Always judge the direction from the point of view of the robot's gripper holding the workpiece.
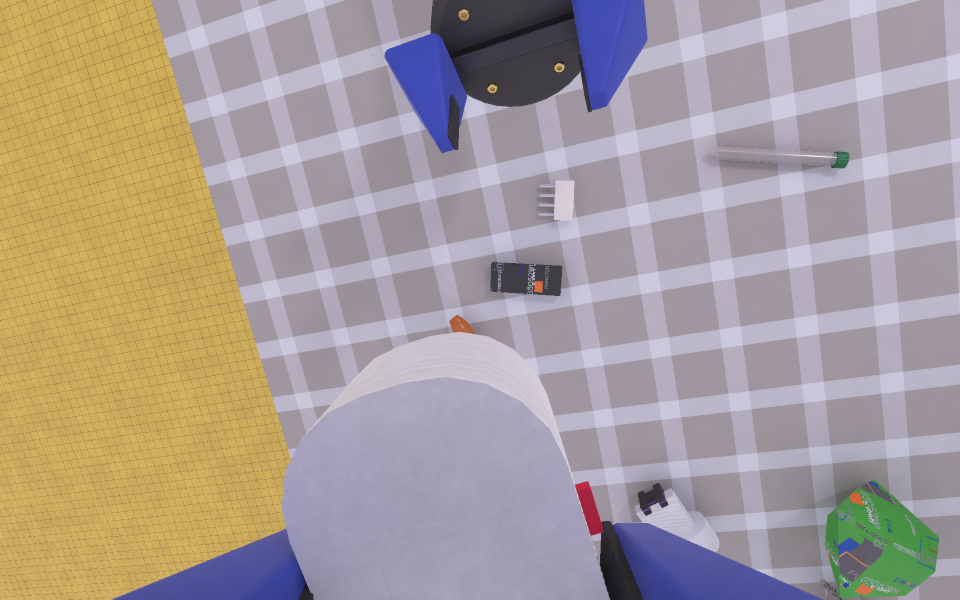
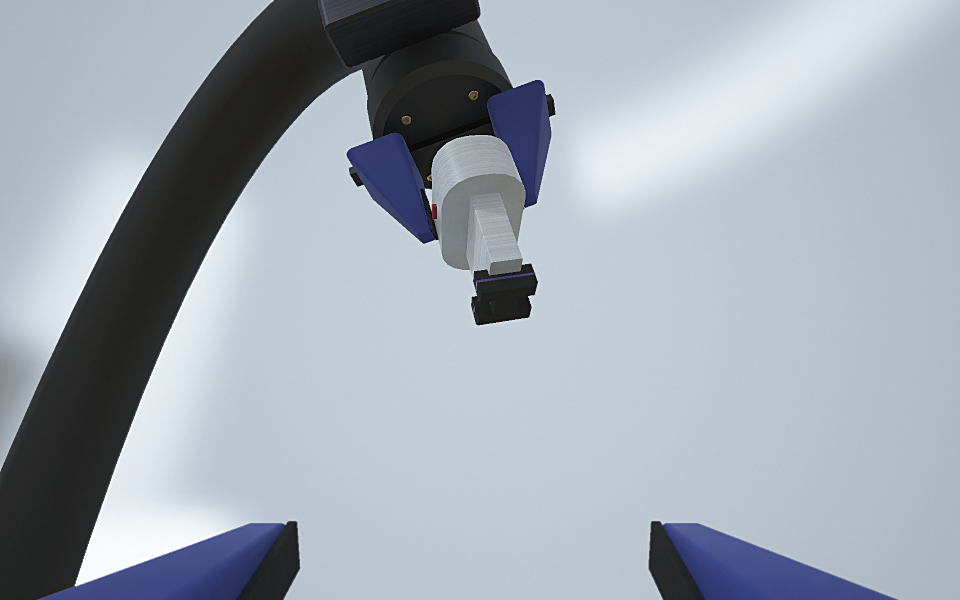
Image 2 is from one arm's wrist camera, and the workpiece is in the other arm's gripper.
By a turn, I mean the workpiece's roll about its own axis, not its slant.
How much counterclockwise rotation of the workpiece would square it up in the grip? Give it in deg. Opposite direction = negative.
-17.7
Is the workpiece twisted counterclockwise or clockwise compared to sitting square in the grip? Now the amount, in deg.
Counterclockwise, 17.7°
